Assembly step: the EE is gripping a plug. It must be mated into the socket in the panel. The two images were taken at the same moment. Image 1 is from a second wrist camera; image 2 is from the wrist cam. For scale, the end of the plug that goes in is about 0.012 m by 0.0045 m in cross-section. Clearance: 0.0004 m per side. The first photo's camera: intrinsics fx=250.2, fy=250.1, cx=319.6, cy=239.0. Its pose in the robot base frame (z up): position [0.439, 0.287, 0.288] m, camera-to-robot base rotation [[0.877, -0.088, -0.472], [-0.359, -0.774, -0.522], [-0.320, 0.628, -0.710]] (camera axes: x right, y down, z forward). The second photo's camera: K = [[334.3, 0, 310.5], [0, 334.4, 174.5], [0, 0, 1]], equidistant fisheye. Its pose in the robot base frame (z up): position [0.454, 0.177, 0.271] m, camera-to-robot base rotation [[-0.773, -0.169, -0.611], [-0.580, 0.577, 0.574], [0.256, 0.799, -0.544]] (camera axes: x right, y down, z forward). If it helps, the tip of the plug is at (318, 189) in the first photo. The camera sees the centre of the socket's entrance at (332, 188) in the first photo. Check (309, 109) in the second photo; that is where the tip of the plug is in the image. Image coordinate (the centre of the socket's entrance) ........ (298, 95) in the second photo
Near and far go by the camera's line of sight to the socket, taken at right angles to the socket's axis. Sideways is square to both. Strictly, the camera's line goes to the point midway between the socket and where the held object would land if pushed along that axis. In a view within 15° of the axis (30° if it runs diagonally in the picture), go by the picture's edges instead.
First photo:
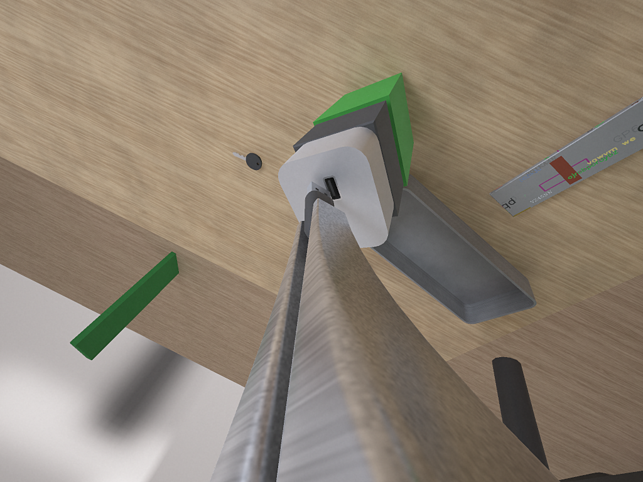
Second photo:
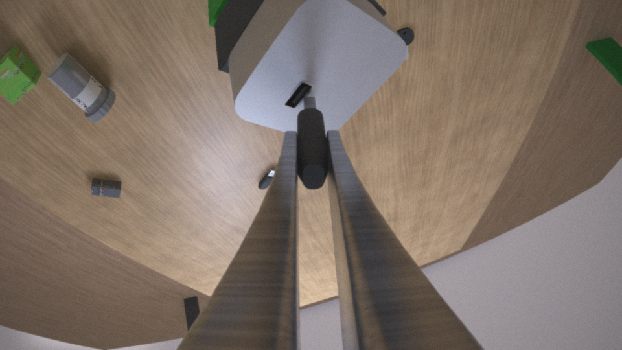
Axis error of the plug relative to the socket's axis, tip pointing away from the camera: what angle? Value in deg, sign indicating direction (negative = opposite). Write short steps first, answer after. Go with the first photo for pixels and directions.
Tip at (318, 189)
10 mm back along its center line: (319, 199)
If it were straight, that would be at (312, 199)
The difference has a component of 3.1 px nearer to the camera
At about 1.59 px/mm, that's 3.1 / 1.59 = 1.9 mm
Its rear end leans asin(1.9 / 10) = 11° that way, so its tip points further from the camera
=> +11

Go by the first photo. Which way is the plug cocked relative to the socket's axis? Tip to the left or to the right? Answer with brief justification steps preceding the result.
Tip at (318, 189)
10 mm back along its center line: (319, 199)
If it were straight, that would be at (312, 199)
The difference has a component of 5.9 px to the right
At about 2.0 px/mm, that's 5.9 / 2.0 = 3.0 mm
Its rear end leans asin(3.0 / 10) = 17° that way, so its tip points to the left
=> Left

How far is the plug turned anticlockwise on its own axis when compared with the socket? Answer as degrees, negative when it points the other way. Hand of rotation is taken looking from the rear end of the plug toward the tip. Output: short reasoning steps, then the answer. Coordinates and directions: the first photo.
Across its tip, its midline runs from (309, 184) to (328, 195)
Matched to the socket, that would run from (314, 180) to (322, 198)
So it's rolled about 35° anticlockwise
=> +35

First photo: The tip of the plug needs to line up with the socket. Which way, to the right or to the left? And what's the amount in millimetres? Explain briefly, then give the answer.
Tip at (318, 189), socket at (332, 188)
Gap along the axis ≈ 3.0 mm
Pushed straight in, it lands at (320, 187)
Its miss has a component of 11.3 px to the left
Scale that way ≈ 1.87 px/mm
Offset = 11.3 / 1.87 = 6.0 mm
=> 6.0 mm right

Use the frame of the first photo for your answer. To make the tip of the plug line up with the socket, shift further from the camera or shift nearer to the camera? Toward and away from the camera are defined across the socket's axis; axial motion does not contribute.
Nearer

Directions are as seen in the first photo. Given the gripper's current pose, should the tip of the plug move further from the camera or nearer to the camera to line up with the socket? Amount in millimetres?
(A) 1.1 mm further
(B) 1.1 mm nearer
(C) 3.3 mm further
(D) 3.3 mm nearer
D
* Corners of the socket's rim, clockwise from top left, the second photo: (302, 81), (312, 86), (294, 108), (284, 104)
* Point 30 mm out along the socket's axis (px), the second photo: (318, 153)
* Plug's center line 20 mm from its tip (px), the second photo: (311, 136)
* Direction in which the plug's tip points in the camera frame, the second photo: [-0.03, -0.63, 0.77]
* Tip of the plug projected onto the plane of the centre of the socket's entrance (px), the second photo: (307, 104)

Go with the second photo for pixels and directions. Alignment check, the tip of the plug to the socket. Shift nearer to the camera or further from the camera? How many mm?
6.5 mm nearer

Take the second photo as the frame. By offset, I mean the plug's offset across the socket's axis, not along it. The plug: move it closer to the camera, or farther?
Closer
